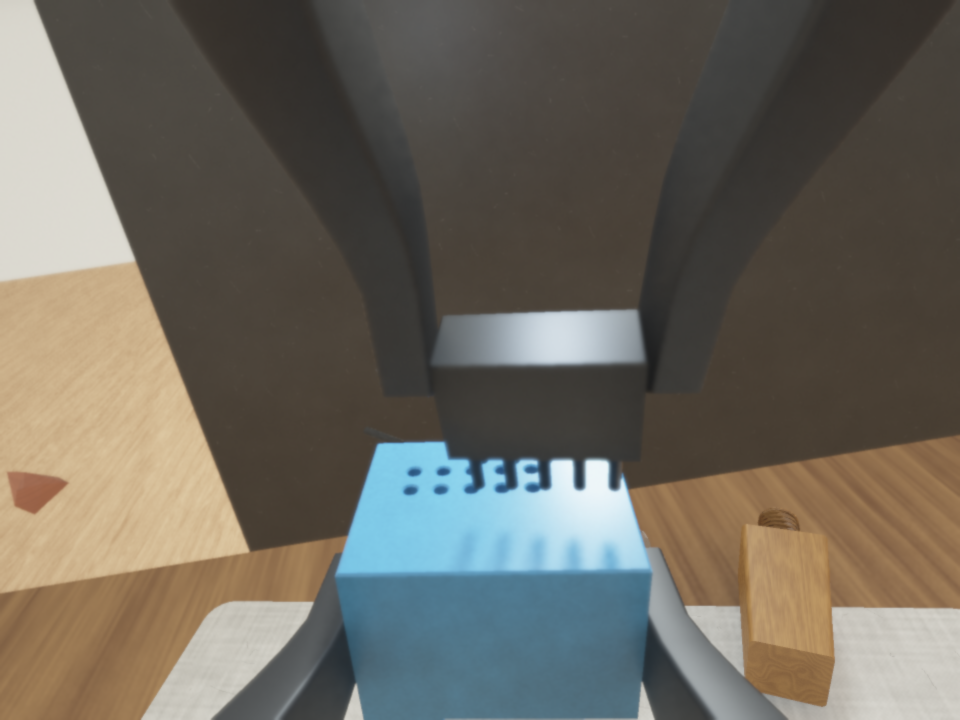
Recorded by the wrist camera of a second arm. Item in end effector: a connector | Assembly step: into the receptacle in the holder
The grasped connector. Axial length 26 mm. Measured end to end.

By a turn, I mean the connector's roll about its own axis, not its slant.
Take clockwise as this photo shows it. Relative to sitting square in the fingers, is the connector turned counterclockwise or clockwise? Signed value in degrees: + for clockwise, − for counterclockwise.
5

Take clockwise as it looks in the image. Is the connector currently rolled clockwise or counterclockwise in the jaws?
Clockwise
